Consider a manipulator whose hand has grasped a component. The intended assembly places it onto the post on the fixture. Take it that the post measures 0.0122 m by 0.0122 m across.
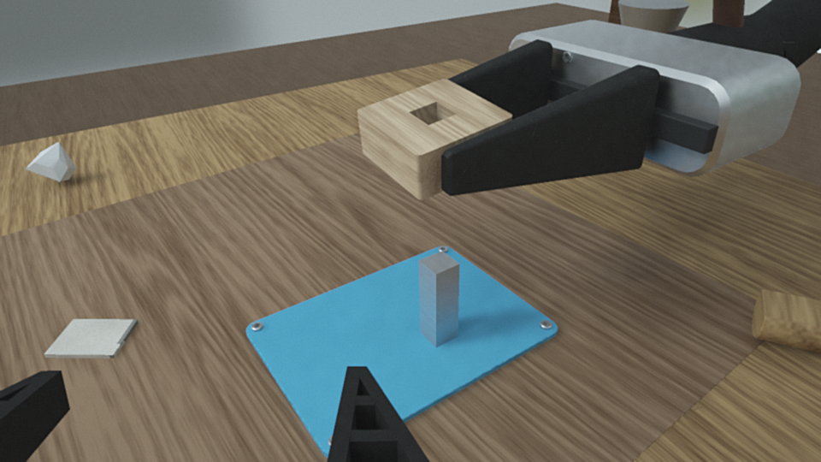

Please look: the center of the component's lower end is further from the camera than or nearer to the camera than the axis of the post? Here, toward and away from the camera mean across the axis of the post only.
further
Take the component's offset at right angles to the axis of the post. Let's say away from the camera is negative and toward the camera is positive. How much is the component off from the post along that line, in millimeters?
-6 mm
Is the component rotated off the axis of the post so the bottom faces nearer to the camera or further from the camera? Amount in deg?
8° further
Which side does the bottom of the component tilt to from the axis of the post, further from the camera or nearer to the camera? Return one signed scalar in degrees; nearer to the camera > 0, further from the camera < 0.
-8
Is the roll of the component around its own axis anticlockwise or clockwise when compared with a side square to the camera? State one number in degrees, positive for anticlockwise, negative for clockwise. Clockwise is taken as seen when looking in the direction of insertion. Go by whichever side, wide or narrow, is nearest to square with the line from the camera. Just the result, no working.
+34
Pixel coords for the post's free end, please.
[439, 262]
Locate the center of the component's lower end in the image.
[434, 156]
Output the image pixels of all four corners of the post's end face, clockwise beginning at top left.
[418, 260], [442, 250], [459, 263], [436, 274]
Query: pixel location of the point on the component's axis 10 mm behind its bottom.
[433, 133]
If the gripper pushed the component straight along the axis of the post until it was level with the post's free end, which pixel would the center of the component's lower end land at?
[434, 253]
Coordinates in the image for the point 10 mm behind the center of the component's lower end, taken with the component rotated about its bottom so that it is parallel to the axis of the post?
[434, 131]
